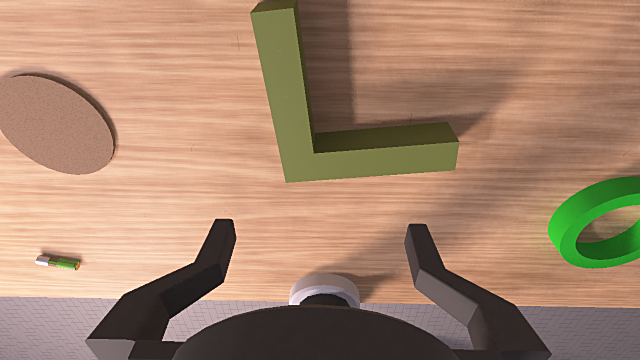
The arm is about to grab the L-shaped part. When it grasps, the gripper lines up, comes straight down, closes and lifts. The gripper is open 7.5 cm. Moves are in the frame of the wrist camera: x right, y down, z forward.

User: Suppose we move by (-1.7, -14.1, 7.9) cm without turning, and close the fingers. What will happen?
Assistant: It's held firmly, and lifts cleanly.

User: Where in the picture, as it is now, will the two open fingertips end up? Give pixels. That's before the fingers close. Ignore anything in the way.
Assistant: (239, 1) and (351, 4)

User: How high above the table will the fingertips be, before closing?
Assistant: 1.1 cm

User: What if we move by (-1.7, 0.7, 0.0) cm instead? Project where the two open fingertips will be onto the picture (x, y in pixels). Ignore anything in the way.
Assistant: (195, 245) and (366, 249)

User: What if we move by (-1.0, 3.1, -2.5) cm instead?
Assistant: (190, 325) and (395, 331)

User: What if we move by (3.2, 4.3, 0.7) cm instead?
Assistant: (309, 322) and (473, 326)

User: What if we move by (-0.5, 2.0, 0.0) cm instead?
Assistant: (223, 275) and (394, 280)

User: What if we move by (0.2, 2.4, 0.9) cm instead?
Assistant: (244, 277) and (405, 282)

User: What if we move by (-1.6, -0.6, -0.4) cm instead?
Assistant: (194, 216) and (369, 220)

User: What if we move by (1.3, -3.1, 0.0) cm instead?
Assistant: (264, 158) and (435, 162)

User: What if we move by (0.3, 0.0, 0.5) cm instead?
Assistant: (244, 228) and (410, 232)
